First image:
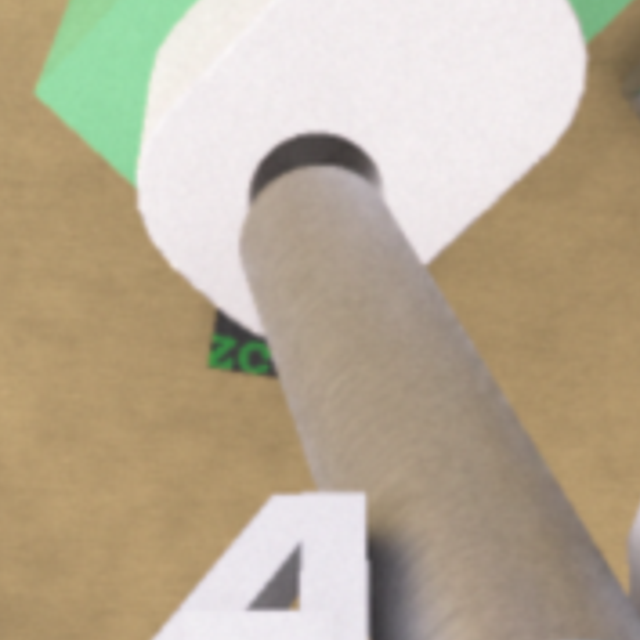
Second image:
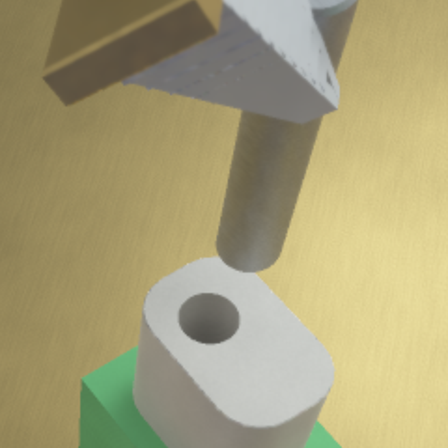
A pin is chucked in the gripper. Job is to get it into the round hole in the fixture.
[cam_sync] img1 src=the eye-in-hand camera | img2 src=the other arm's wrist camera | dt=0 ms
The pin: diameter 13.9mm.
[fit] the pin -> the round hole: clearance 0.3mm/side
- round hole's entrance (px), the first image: (316, 201)
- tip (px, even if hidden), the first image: (316, 241)
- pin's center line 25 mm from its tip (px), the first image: (369, 354)
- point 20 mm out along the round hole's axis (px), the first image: (328, 269)
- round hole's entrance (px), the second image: (208, 318)
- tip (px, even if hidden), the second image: (248, 246)
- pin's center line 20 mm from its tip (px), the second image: (262, 192)
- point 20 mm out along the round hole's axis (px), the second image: (220, 267)
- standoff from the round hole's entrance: 26.4 mm
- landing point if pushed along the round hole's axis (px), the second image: (230, 316)
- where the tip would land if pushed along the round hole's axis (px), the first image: (302, 154)
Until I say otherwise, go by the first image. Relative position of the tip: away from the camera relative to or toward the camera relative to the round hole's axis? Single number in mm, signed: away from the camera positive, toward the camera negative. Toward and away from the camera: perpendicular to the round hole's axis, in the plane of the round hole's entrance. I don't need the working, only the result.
-5.1
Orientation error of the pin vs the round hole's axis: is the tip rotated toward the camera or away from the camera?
toward
